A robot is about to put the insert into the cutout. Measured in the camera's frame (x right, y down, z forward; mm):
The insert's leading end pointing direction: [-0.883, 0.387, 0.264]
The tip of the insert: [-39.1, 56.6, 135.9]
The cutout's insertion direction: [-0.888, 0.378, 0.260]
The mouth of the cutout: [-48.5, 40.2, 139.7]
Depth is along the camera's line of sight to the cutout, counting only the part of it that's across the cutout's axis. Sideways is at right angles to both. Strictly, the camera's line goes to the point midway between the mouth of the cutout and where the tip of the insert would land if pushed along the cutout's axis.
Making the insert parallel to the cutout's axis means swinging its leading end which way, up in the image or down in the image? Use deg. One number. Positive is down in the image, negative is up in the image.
-0.5
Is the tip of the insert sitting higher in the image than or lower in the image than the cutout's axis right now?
Lower
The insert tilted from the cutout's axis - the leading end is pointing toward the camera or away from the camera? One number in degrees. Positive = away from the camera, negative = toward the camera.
+0.4
